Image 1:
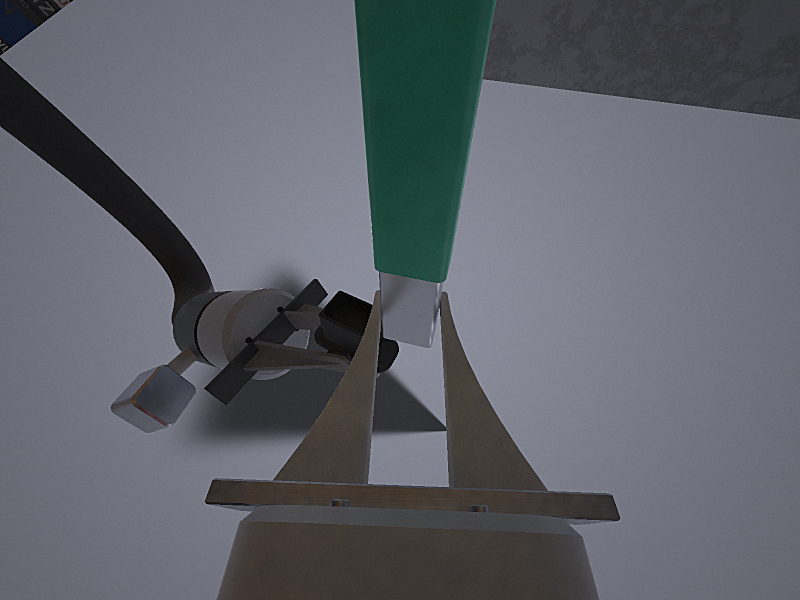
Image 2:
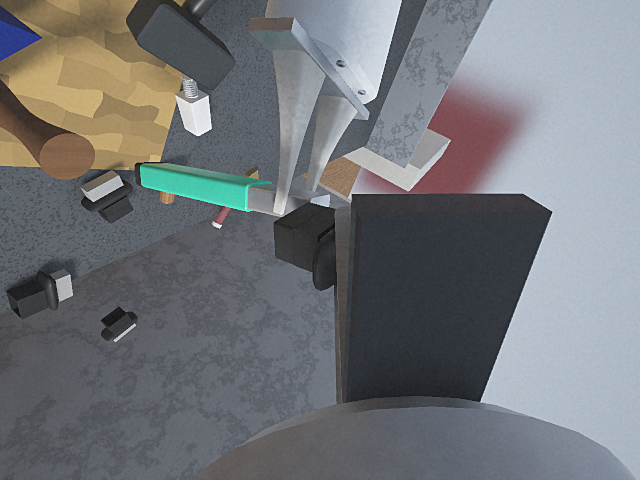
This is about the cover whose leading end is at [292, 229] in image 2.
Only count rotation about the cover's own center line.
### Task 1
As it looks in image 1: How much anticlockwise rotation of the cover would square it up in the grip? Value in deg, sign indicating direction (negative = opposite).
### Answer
0
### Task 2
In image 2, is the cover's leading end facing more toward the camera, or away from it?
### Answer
Away
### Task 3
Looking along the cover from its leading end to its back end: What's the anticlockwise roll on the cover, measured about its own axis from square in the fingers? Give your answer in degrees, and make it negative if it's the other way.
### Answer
0
